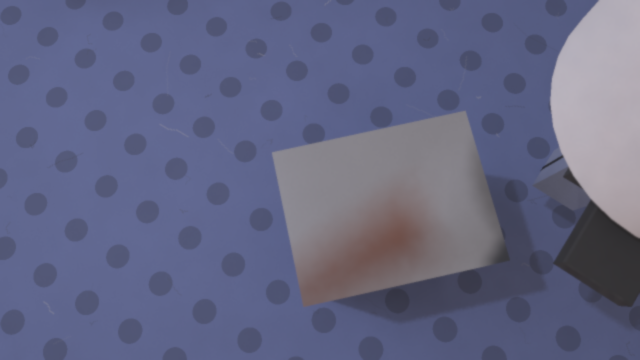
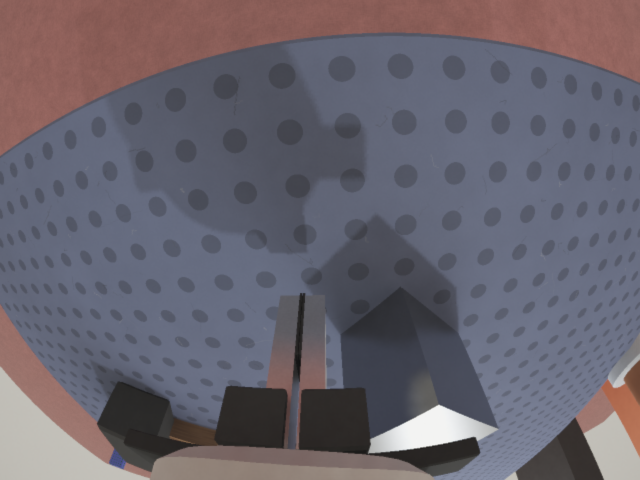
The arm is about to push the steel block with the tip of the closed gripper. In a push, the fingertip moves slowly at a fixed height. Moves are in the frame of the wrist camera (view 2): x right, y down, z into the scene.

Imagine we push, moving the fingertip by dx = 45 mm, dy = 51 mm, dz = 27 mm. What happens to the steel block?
It slides, and turns counterclockwise by about 35° (seen from above).
